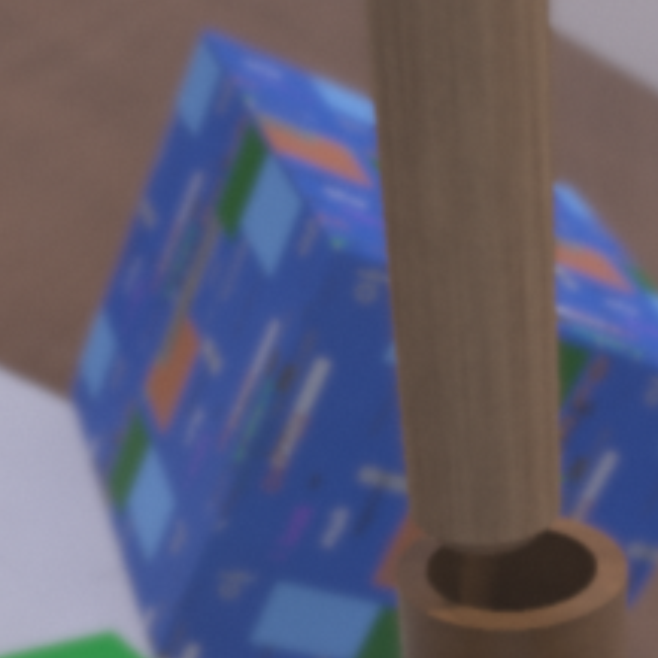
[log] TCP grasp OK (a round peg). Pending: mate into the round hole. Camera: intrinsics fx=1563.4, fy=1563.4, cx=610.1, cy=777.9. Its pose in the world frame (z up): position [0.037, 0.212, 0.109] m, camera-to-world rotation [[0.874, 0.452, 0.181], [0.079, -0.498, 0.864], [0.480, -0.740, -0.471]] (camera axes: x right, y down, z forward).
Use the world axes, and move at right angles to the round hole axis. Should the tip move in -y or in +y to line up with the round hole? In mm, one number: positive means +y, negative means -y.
0.2
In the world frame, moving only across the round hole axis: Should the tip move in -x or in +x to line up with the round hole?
+x
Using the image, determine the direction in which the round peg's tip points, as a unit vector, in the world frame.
[0.47, 0.13, -0.87]
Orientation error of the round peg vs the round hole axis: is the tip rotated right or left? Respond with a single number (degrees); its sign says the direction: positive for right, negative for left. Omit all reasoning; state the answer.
0
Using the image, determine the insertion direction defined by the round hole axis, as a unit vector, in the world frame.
[0.47, 0.13, -0.87]
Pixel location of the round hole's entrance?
(511, 567)
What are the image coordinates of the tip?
(486, 529)
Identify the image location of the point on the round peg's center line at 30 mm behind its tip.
(460, 58)
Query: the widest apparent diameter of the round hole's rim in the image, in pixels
172 px
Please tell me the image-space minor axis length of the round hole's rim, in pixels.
86 px
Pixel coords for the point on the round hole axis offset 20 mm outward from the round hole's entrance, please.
(499, 283)
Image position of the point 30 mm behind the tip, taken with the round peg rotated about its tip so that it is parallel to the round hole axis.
(460, 58)
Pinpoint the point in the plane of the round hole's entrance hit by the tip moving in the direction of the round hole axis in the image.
(488, 567)
